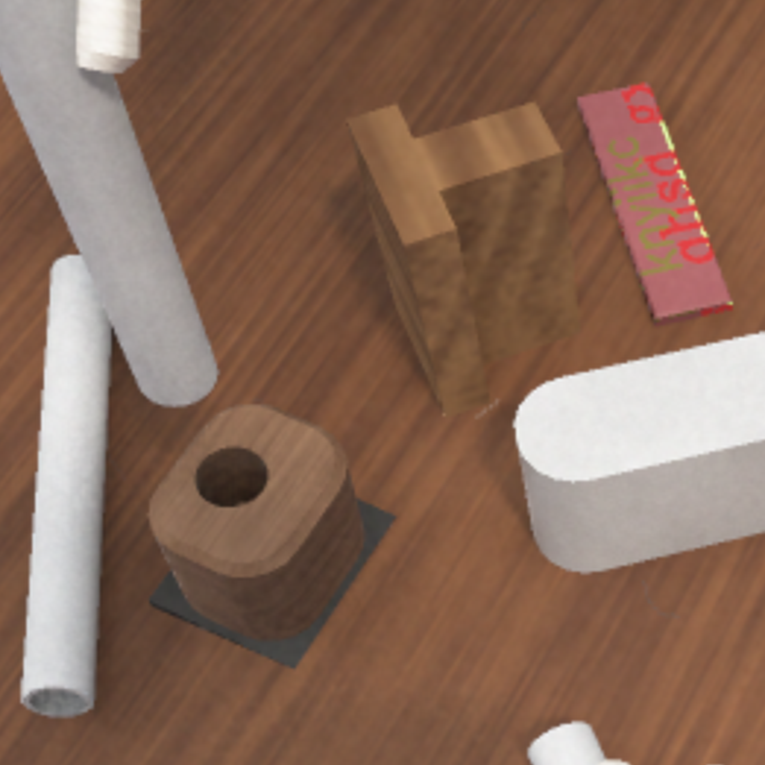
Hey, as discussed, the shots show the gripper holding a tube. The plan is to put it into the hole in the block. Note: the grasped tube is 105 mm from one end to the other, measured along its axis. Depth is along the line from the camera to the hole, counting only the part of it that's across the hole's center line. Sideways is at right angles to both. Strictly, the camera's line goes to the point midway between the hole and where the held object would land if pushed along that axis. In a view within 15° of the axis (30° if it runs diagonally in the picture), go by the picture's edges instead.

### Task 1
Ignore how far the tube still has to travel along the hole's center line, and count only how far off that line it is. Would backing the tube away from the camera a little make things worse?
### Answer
No
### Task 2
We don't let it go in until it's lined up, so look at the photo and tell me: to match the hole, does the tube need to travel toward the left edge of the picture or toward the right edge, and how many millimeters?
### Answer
Toward the right edge, 2 mm
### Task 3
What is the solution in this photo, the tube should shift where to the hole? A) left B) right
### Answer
B
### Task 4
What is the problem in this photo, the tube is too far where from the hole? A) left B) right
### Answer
A
